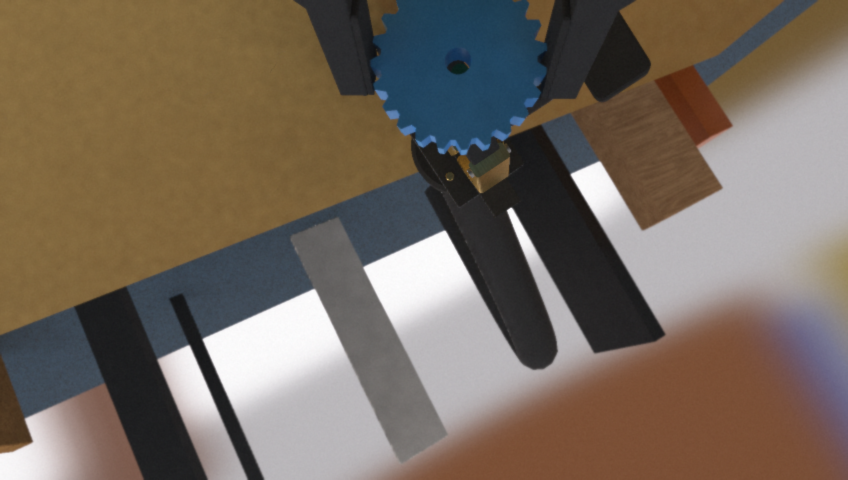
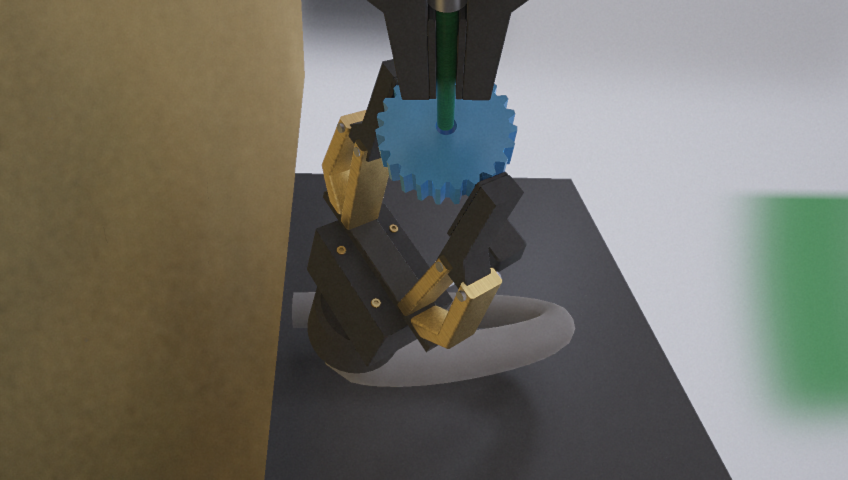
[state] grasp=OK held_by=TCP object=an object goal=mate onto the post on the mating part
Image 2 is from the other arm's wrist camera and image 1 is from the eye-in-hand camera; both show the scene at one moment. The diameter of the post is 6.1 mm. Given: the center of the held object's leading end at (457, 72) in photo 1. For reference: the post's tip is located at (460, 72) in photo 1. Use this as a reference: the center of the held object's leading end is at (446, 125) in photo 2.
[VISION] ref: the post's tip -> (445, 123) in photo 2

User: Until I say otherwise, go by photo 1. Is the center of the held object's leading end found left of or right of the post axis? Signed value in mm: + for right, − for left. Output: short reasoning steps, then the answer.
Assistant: Leading end at (457, 72), post at (460, 72)
Gap along the axis ≈ 3.3 mm
Pushed straight on, it lands at (457, 75)
Its miss has a component of 2.6 px left
Scale that way ≈ 3.11 px/mm
Offset = 2.6 / 3.11 = 0.8 mm
=> -0.8
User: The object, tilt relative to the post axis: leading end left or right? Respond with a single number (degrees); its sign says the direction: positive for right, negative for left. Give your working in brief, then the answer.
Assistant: Leading end at (457, 72)
10 mm back along its center line: (458, 63)
If it were straight, that would be at (458, 63)
The difference has a component of 0.1 px right
At about 3.38 px/mm, that's 0.1 / 3.38 = 0.0 mm
Its back end leans asin(0.0 / 10) = 0° that way
=> 0
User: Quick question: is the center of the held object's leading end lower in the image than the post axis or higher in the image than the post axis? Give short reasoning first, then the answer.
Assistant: Leading end at (457, 72), post at (460, 72)
Gap along the axis ≈ 3.3 mm
Pushed straight on, it lands at (457, 75)
Its miss has a component of 2.7 px down in the image
Scale that way ≈ 3.16 px/mm
Offset = 2.7 / 3.16 = 0.9 mm
=> lower
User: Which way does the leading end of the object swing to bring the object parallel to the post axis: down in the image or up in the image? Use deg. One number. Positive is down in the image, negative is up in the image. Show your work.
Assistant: Leading end at (457, 72)
10 mm back along its center line: (458, 63)
If it were straight, that would be at (458, 63)
The difference has a component of 0.0 px up in the image
At about 3.44 px/mm, that's 0.0 / 3.44 = 0.0 mm
Its back end leans asin(0.0 / 10) = 0° that way
=> 0
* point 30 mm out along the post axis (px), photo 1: (461, 41)
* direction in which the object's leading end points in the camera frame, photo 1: [0.06, -0.07, 1.00]
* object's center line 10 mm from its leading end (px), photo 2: (446, 140)
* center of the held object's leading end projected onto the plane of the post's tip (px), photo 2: (446, 120)
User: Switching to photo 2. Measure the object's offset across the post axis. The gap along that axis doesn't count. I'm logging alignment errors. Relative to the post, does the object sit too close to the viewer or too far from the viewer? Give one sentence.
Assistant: It sits too far from the viewer.
